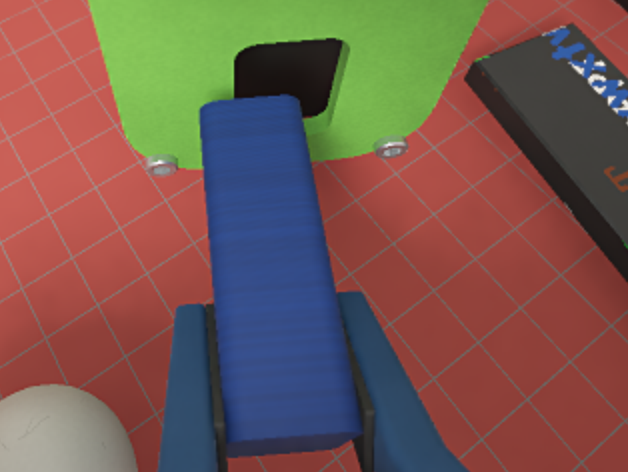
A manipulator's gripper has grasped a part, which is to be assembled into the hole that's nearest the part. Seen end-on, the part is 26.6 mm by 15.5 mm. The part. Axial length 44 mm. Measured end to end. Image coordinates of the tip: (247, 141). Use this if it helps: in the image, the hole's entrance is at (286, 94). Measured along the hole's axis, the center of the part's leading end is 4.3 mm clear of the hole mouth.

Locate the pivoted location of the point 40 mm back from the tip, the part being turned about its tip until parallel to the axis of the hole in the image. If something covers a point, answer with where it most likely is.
(283, 413)
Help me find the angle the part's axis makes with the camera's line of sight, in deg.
62°
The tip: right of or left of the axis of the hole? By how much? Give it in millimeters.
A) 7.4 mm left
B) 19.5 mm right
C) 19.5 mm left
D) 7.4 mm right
A
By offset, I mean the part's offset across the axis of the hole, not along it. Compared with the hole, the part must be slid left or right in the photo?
Right
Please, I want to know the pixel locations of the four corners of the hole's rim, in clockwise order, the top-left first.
(234, 45), (353, 36), (328, 133), (232, 141)
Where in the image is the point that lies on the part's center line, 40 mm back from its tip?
(283, 413)
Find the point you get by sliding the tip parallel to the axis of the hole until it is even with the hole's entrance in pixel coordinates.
(244, 118)
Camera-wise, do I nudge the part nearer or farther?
nearer
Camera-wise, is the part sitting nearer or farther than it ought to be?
farther
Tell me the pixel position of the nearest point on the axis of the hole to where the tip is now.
(290, 117)
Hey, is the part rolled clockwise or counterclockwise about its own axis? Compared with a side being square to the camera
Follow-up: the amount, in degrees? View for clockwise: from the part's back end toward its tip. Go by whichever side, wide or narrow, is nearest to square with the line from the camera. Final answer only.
Clockwise, 5°
